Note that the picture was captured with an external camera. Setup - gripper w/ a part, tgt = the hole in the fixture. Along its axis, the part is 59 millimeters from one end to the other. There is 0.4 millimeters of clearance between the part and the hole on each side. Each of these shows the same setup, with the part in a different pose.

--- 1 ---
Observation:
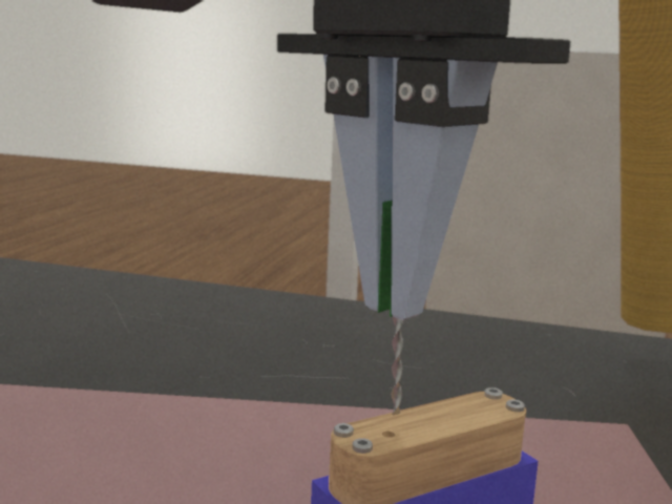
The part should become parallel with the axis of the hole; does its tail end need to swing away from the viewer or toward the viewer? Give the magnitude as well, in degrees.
2 degrees toward
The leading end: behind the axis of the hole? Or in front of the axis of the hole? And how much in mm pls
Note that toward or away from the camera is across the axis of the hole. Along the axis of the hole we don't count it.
2 mm behind
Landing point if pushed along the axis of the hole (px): (395, 431)

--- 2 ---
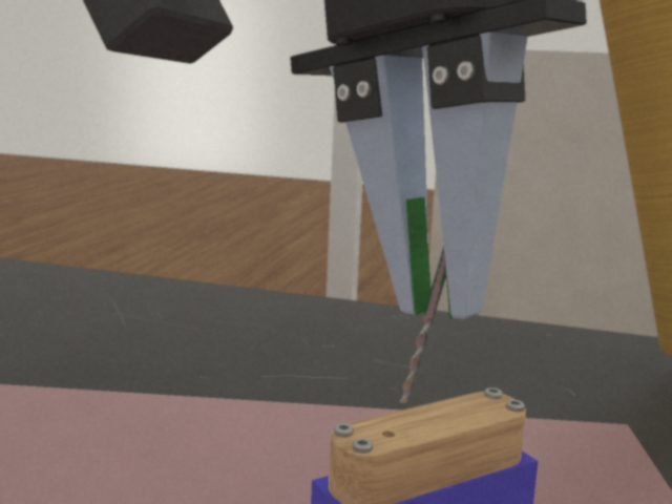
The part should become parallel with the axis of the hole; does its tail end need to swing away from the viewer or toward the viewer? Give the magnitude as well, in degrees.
10 degrees away
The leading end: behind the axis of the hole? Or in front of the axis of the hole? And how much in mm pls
5 mm behind
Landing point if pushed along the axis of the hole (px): (401, 427)

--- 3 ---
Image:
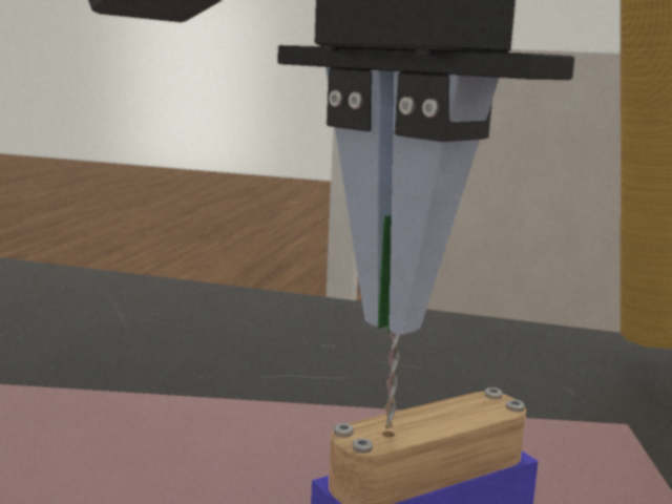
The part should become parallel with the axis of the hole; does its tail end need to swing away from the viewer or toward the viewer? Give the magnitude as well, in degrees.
0 degrees
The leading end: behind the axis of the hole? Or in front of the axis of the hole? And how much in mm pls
0 mm
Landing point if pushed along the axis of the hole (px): (388, 434)

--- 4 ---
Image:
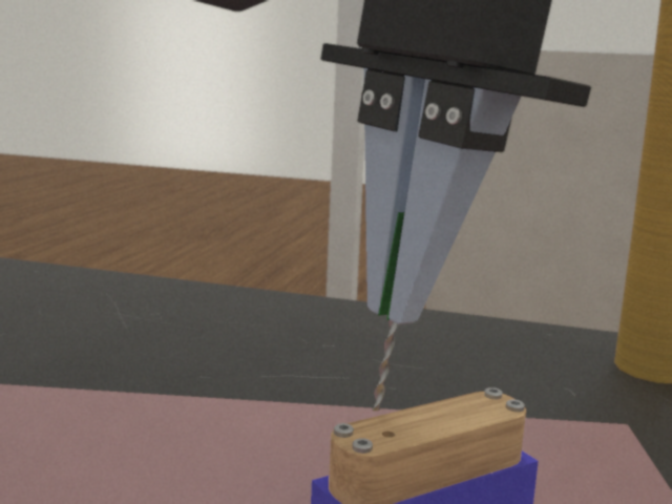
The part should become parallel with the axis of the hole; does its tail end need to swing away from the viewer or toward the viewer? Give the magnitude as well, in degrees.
1 degree toward
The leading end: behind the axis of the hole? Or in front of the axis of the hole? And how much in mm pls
16 mm behind
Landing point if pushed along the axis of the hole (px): (375, 410)

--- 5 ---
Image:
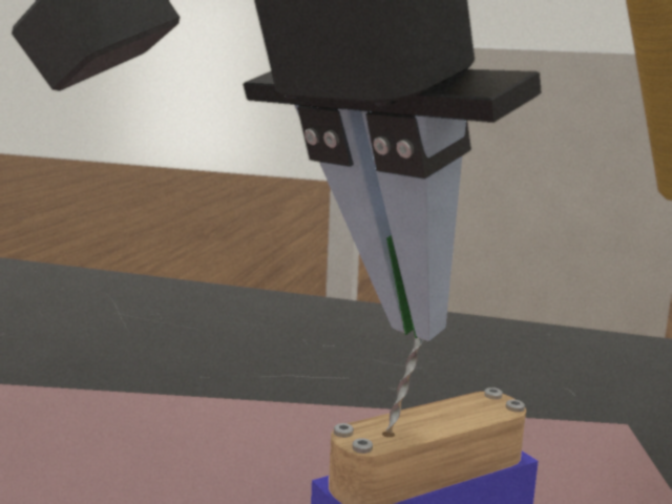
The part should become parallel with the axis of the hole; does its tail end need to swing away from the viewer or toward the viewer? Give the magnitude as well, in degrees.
16 degrees toward
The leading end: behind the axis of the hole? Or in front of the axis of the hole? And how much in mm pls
0 mm
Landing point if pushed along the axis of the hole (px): (388, 434)

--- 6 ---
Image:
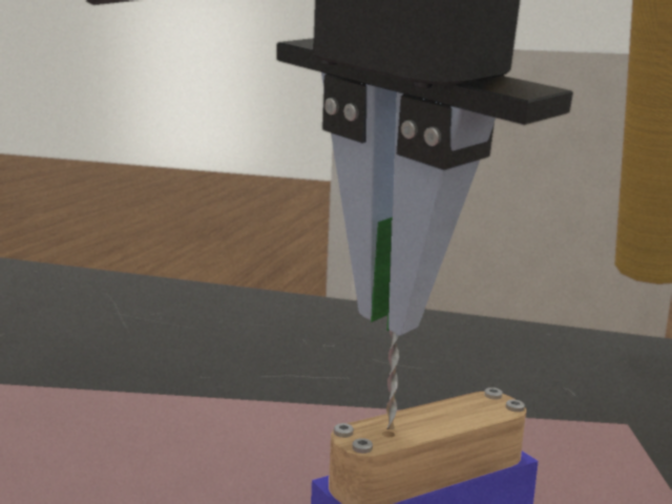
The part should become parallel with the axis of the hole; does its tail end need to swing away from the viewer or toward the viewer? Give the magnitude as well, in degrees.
12 degrees toward
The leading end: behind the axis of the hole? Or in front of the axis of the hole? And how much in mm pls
3 mm behind
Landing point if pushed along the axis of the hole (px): (390, 429)

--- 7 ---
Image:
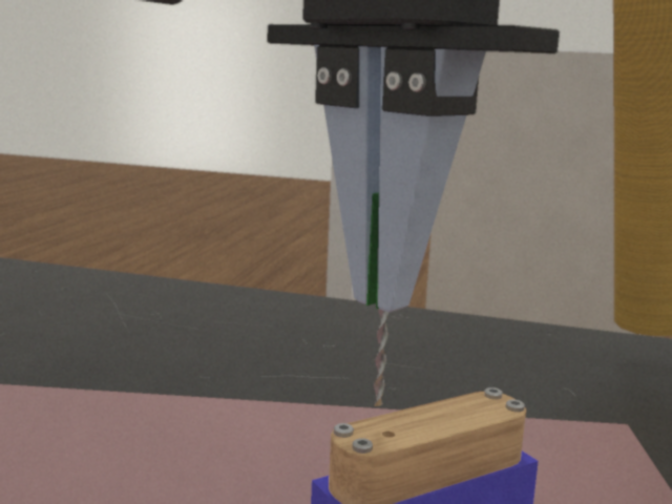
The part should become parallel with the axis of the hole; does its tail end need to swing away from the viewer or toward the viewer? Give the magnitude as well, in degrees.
0 degrees
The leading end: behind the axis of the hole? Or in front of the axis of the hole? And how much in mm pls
3 mm behind
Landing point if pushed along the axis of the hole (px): (376, 429)

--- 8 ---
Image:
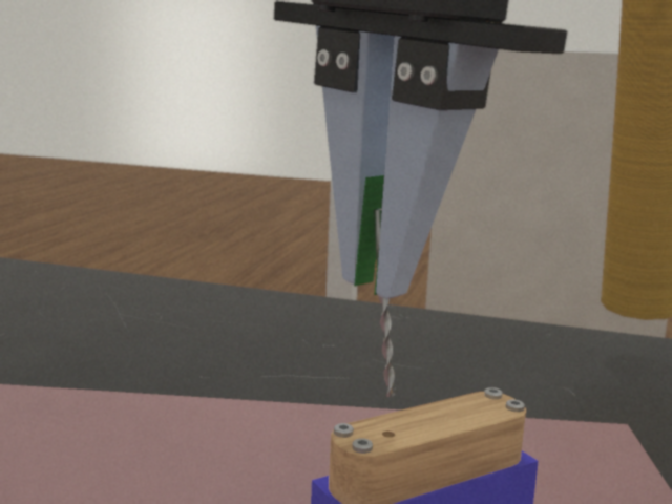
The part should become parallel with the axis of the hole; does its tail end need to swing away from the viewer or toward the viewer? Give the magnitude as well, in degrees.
7 degrees toward
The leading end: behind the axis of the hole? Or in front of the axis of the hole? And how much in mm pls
1 mm behind
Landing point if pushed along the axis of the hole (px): (387, 432)
